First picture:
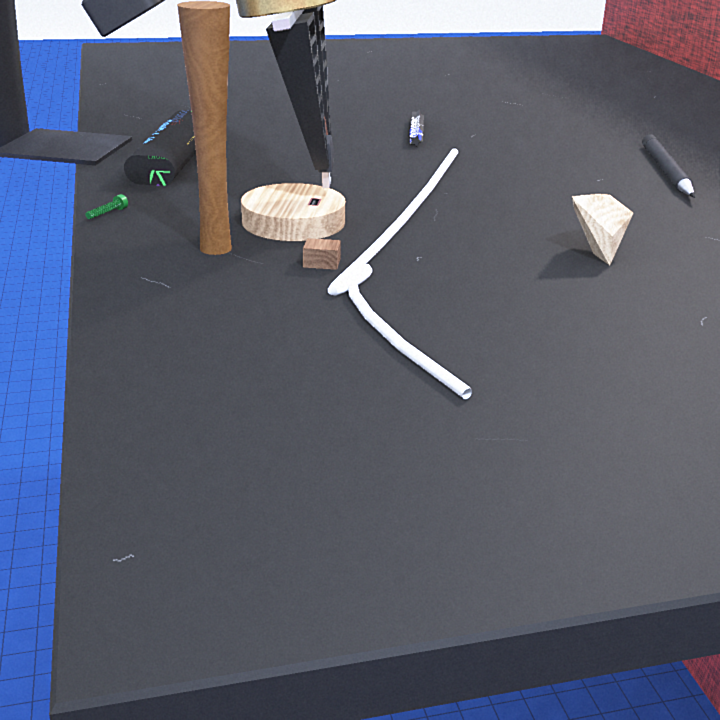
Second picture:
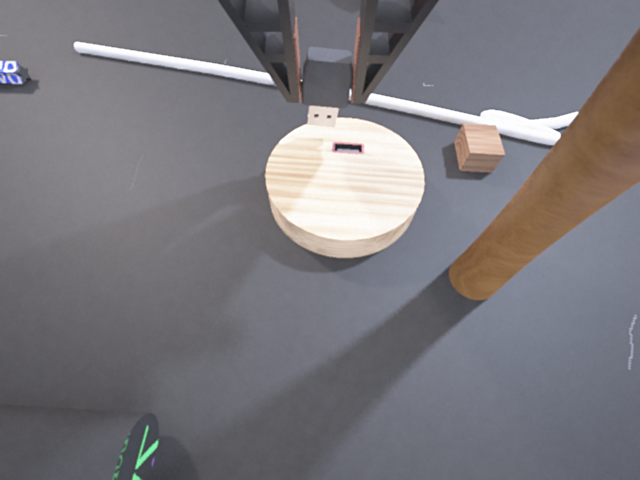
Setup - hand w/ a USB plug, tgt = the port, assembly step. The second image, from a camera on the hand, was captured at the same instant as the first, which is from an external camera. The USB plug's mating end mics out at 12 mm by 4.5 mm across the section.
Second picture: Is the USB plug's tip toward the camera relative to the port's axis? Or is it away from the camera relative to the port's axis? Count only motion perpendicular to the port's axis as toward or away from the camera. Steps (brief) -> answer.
The second picture: tip at [321, 123], port at [348, 147]
The first picture: tip at [326, 184], port at [314, 201]
Let g be the gap along the axis, d the offset away from the second picture's camera, and s the offset to the right in the second picture
s ≈ -12.4 mm
In the second picture it looks 9.3 mm out along the axis: 0.72 g + 0.69 d + 0.04 s = 9.3
In the first picture it looks 7.8 mm across the axis (right is positive): 0.99 d - 0.15 s = 7.8
Solving: g = 7.9 mm, d = 6.0 mm
=> away

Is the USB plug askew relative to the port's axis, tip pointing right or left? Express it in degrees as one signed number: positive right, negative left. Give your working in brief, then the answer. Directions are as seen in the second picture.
Tip at [321, 123]
30 mm back along its center line: [329, 56]
If it were straight, that would be at [322, 54]
The difference has a component of 7.4 px right
At about 2.83 px/mm, that's 7.4 / 2.83 = 2.6 mm
Its upper end leans asin(2.6 / 30) = 5° that way, so its tip points left
=> -5

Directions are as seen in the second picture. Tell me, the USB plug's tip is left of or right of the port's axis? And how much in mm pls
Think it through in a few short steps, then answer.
Tip at [321, 123], port at [348, 147]
Gap along the axis ≈ 7.7 mm
Pushed straight in, it lands at [321, 136]
Its miss has a component of 27.5 px left
Scale that way ≈ 2.22 px/mm
Offset = 27.5 / 2.22 = 12.4 mm
=> 12.4 mm left
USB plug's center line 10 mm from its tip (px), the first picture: [326, 170]
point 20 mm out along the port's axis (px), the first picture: [314, 171]
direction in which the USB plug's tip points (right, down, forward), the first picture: [0.02, 0.83, 0.55]
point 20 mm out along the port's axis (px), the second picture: [352, 109]
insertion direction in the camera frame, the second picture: [-0.01, 0.50, 0.87]
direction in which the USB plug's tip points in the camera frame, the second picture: [-0.09, 0.46, 0.88]
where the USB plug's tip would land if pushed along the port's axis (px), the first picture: [326, 196]

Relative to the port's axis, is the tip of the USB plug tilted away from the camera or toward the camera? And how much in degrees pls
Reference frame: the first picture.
5° away
